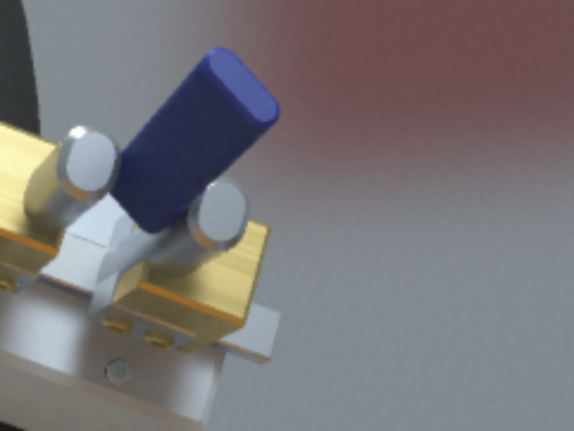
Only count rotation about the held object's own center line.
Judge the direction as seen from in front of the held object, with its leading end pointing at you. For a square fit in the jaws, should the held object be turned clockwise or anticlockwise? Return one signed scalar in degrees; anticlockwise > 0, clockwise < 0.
30
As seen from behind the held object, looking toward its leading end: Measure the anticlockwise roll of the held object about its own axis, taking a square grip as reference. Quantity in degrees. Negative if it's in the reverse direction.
30
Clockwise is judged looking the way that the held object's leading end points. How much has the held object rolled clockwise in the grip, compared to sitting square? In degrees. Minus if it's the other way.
-30
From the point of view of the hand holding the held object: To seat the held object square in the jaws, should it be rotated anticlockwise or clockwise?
Clockwise
